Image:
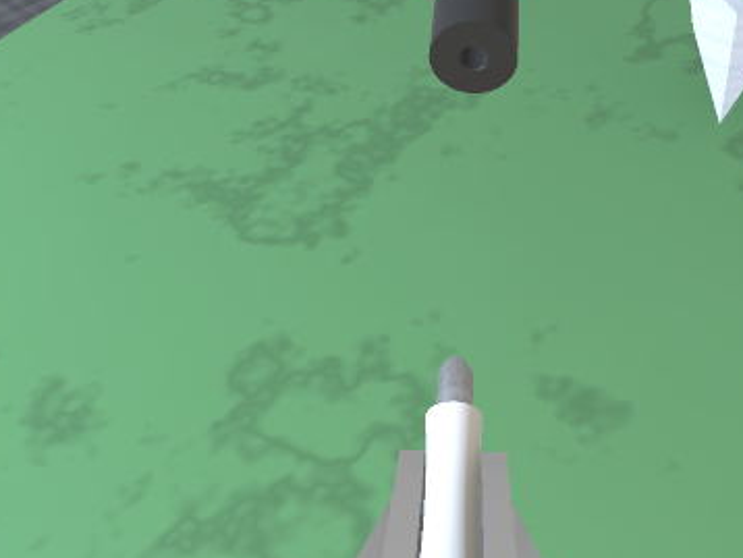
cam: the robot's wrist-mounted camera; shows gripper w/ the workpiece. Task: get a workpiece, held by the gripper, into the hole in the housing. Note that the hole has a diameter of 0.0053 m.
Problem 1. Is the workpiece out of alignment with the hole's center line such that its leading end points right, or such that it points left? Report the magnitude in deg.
Left, 1 degree
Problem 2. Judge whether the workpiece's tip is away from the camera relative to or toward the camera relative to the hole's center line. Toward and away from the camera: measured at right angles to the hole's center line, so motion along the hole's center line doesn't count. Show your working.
Leading end at [456, 362], hole at [473, 58]
Gap along the axis ≈ 67.7 mm
Pushed straight in, it lands at [473, 66]
Its miss has a component of 8.4 px away from the camera
Scale that way ≈ 4.27 px/mm
Offset = 8.4 / 4.27 = 2.0 mm
=> Away
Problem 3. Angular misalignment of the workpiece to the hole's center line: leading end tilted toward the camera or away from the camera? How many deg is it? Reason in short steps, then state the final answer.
If it were straight, the workpiece would be seen about 56° from end-on
It's seen about 53° from end-on
Its back end leans 56 - 53 = 3° toward the camera, so its leading end points away from the camera
=> Away, 3 degrees
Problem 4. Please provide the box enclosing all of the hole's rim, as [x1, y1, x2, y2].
[459, 47, 487, 69]
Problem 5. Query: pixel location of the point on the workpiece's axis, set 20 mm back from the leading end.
[452, 484]
